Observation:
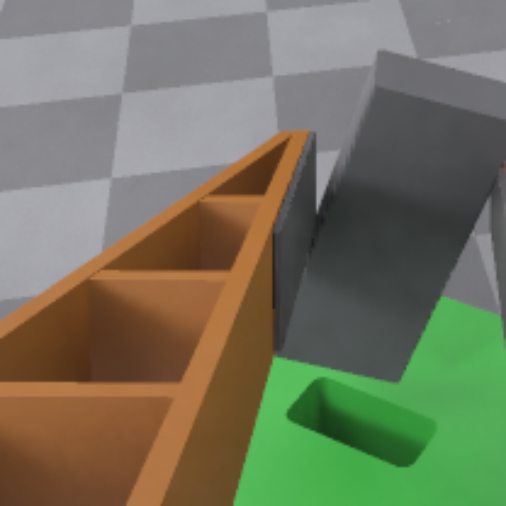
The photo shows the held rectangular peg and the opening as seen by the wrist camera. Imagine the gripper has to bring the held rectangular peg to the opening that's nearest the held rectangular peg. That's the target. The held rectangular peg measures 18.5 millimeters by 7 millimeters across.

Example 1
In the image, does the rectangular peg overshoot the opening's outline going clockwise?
No.
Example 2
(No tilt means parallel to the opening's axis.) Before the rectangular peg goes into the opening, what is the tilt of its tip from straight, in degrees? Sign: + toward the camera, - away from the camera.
-12°
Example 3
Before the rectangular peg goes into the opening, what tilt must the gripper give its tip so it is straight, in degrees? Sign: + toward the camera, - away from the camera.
+12°
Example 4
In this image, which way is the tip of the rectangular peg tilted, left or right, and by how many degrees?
Left, 18 degrees
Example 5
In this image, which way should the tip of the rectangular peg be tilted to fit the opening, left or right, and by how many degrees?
Right, 18 degrees
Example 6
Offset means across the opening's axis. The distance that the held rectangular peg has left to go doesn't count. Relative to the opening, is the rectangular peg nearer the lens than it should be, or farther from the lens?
Farther
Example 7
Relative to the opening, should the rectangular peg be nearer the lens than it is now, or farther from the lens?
Nearer
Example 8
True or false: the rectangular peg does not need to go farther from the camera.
True
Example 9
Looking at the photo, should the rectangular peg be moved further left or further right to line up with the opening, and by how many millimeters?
Further right, 2.5 mm
